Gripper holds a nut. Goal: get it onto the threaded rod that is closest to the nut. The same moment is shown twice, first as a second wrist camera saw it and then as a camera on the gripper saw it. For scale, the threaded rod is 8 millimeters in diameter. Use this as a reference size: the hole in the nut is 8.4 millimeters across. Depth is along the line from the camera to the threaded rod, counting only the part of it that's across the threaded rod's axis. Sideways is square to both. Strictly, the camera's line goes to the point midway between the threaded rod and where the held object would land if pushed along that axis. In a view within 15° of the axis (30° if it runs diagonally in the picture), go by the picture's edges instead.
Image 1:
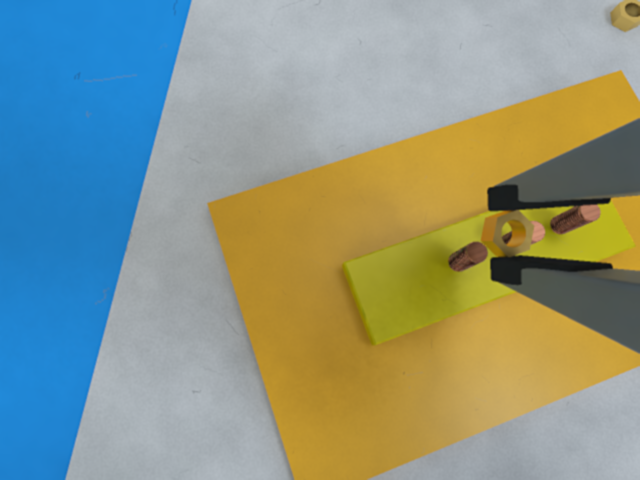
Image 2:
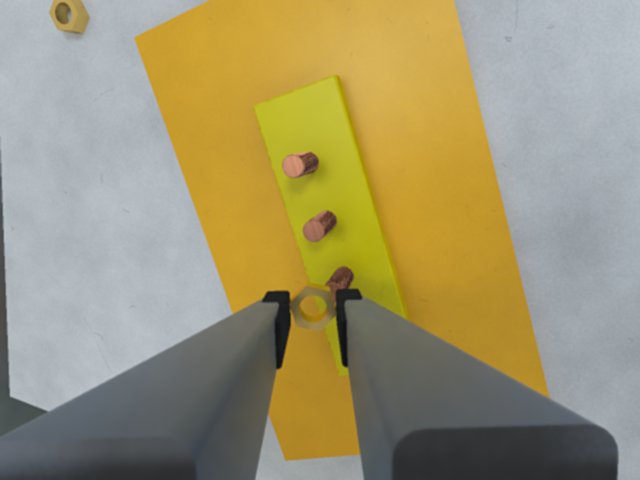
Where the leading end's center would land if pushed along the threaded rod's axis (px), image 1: (481, 243)
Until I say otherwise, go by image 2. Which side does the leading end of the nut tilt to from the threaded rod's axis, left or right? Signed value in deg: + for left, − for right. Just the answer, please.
15
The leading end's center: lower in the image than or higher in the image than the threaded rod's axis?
Higher
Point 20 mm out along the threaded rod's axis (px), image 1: (503, 238)
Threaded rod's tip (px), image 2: (332, 293)
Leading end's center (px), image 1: (500, 233)
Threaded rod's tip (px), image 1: (477, 251)
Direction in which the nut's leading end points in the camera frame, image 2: [0.00, -0.10, 0.99]
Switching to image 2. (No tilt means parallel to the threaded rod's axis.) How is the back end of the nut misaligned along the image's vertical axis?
Tilted up
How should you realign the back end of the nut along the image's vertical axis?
Tilt it down
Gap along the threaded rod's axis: 14.8 mm
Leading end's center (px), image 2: (313, 303)
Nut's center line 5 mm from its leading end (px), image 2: (313, 307)
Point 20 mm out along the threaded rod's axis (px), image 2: (317, 316)
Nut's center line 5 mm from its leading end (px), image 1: (510, 233)
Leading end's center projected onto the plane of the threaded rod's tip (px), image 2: (325, 287)
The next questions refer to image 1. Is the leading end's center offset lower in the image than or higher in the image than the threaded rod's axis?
Higher
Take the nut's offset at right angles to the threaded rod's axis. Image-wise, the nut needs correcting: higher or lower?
Lower
